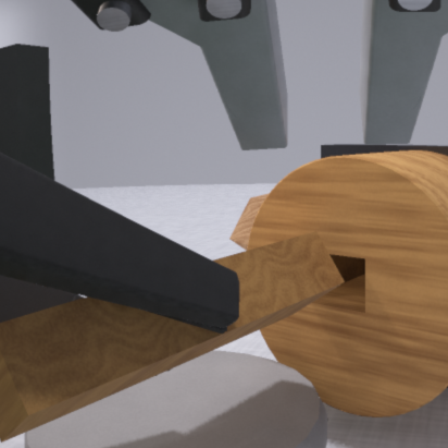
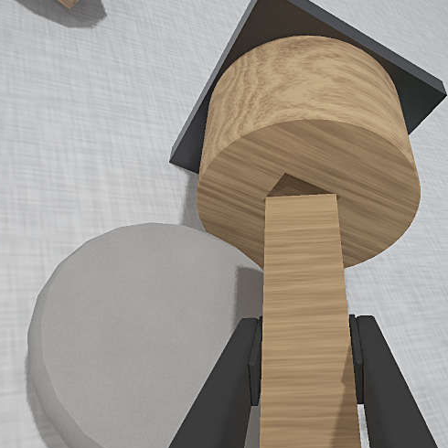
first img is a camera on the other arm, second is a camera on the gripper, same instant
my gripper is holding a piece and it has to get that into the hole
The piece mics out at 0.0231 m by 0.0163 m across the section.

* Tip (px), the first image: (303, 274)
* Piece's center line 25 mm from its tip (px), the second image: (304, 271)
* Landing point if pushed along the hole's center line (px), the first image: (324, 267)
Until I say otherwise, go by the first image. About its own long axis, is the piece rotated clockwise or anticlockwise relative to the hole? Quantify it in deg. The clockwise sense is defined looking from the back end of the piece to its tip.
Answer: 34° anticlockwise
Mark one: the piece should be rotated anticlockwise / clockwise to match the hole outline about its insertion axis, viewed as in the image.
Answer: clockwise
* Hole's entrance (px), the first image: (332, 280)
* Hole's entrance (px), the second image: (301, 199)
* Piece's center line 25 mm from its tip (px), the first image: (245, 296)
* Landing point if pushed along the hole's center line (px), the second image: (300, 189)
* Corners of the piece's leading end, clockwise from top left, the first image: (266, 268), (316, 231), (344, 282), (291, 315)
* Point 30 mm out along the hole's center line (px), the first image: (269, 306)
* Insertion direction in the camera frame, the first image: [0.57, -0.22, 0.79]
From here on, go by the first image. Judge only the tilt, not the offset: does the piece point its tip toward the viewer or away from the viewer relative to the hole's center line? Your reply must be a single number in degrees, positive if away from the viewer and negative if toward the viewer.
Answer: 0
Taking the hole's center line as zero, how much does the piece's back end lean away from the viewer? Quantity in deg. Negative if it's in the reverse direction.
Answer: 0
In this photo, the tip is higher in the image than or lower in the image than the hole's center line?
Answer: Higher
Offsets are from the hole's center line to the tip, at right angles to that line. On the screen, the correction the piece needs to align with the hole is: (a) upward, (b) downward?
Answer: (b) downward
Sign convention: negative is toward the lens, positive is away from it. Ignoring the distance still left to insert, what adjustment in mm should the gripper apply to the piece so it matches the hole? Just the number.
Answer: -0.8
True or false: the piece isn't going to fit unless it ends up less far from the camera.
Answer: True
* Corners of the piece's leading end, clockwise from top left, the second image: (265, 197), (336, 193), (335, 226), (270, 229)
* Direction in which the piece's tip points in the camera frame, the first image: [0.57, -0.22, 0.79]
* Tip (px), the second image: (301, 212)
